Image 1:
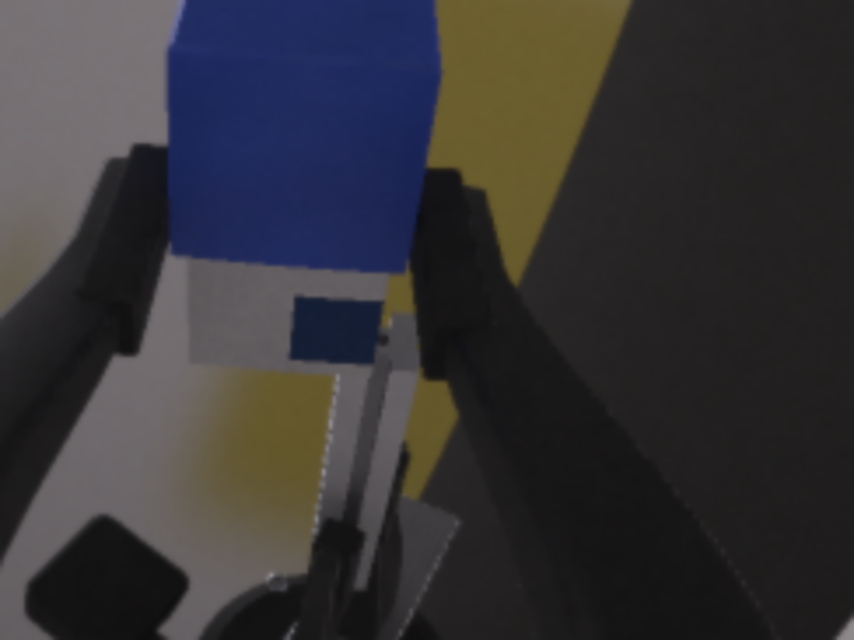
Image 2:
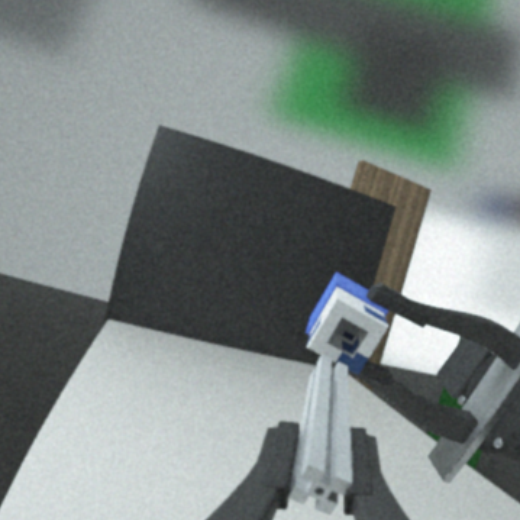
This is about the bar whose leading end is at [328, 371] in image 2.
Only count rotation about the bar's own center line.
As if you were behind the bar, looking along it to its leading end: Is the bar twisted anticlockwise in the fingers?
No
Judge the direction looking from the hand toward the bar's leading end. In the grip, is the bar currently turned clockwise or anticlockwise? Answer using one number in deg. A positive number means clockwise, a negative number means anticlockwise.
22
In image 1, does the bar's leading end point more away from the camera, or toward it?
Toward
